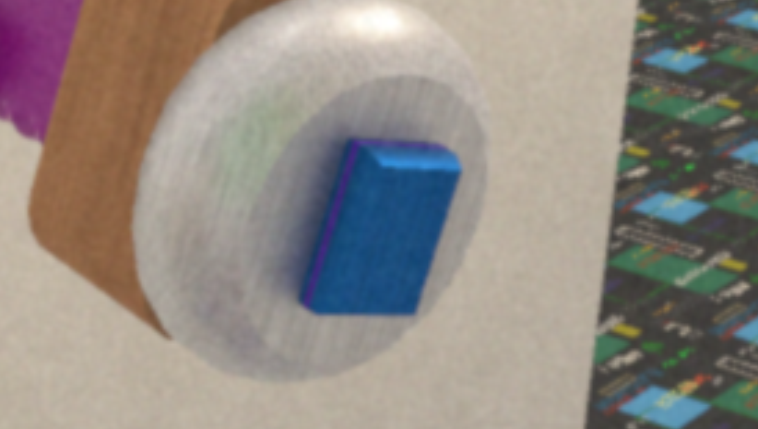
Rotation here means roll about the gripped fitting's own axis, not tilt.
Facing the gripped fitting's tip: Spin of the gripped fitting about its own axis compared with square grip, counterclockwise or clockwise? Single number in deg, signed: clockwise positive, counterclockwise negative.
14
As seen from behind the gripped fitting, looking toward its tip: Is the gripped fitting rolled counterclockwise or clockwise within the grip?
Counterclockwise
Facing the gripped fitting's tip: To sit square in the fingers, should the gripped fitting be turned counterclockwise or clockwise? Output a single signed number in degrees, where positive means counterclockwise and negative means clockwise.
14
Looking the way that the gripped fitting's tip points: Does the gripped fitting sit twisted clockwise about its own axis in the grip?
No
